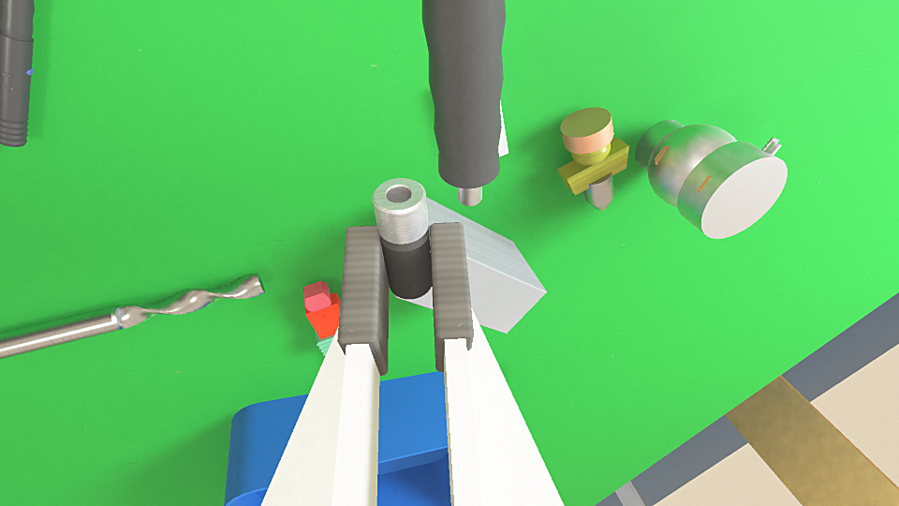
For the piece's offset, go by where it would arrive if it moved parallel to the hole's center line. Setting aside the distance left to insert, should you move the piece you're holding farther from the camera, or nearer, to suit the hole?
Farther

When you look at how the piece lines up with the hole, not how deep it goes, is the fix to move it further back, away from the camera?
Yes

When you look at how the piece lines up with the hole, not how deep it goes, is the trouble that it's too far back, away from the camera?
No

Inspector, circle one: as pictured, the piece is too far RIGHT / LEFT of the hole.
Right

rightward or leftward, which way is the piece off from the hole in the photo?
rightward

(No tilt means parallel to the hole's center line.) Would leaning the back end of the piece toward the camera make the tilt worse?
Yes

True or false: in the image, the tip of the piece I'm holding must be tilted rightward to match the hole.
False

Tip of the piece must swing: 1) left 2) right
1

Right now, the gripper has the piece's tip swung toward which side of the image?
Right
